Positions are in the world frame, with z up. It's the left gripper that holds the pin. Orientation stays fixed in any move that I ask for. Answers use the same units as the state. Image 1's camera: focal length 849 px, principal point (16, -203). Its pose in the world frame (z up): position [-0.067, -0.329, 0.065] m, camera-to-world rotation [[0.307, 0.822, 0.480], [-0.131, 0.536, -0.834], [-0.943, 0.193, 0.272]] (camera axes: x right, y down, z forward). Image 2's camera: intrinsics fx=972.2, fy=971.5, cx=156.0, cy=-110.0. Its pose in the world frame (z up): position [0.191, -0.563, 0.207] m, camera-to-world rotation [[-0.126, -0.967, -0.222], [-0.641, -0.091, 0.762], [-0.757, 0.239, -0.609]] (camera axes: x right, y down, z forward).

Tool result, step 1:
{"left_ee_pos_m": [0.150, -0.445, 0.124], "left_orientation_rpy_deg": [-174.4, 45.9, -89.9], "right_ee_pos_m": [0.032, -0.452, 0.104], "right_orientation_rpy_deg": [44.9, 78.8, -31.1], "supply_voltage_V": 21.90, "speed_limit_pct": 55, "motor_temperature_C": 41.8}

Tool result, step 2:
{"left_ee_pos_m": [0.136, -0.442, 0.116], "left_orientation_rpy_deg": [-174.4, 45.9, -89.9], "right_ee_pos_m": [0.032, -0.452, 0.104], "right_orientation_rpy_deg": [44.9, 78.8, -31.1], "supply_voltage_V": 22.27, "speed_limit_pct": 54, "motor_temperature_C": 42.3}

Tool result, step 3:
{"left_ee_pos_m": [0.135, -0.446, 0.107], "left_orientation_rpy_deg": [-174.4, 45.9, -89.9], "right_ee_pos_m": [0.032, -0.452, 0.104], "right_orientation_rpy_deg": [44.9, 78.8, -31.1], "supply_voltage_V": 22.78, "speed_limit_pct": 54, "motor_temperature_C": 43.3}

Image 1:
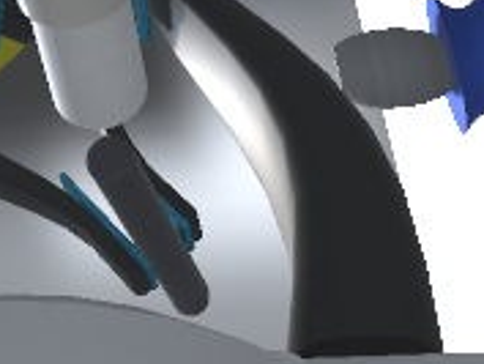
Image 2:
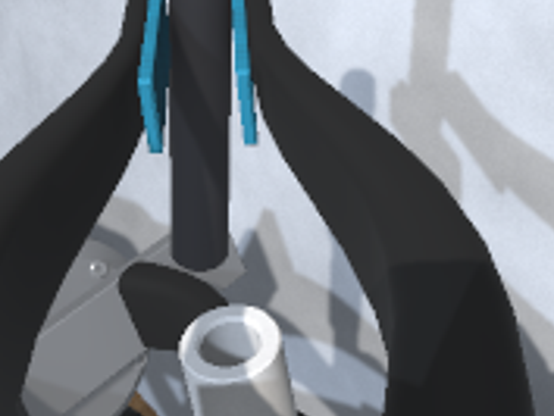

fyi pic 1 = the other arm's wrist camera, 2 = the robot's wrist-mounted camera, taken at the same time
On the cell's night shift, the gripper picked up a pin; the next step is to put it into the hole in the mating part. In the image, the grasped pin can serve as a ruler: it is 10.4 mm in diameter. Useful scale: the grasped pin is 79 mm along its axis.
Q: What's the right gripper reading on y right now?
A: -0.452 m
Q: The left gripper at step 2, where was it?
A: [0.136, -0.442, 0.116]
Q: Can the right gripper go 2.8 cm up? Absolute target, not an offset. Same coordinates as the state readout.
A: [0.032, -0.452, 0.132]
